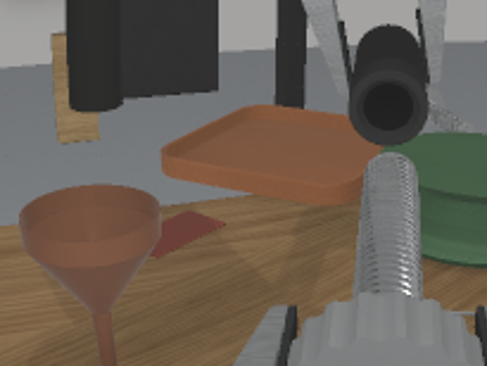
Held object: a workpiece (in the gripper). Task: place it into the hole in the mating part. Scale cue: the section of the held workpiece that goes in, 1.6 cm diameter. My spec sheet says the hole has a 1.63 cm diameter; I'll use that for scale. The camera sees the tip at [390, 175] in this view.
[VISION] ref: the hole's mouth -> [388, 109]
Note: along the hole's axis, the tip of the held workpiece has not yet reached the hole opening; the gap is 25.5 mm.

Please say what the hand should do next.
Move the workpiece 0.7 mm left and 11.0 mm toward the camera. Then guide it straight in.
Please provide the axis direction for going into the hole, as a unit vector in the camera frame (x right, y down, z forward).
[0.00, -0.39, 0.92]
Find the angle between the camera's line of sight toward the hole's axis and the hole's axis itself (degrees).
21°
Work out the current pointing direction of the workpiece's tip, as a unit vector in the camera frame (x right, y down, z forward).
[0.01, -0.42, 0.91]
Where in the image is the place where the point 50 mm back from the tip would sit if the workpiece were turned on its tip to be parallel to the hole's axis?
[391, 269]
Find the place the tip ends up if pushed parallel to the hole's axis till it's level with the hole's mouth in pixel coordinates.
[390, 141]
